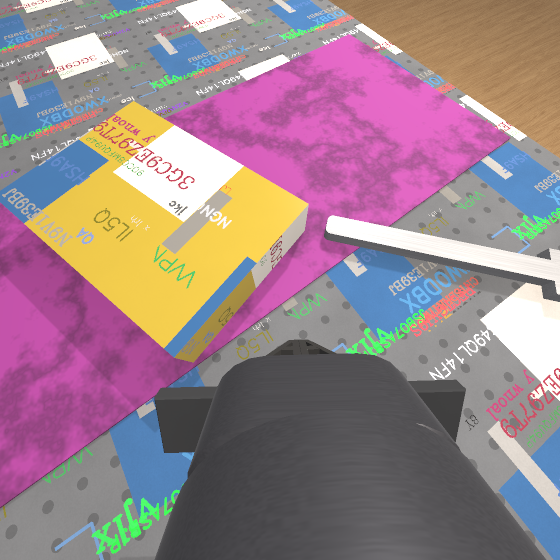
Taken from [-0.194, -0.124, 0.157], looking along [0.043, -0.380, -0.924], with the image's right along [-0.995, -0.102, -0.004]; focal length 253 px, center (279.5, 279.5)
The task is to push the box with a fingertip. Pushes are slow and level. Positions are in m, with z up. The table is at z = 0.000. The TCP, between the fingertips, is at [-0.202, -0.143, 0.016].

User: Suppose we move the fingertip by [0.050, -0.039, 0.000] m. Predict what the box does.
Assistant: It slides along with almost no turn.

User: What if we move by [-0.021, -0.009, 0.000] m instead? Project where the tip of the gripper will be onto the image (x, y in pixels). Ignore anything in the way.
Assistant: [337, 334]

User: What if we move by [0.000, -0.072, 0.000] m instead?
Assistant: [306, 235]
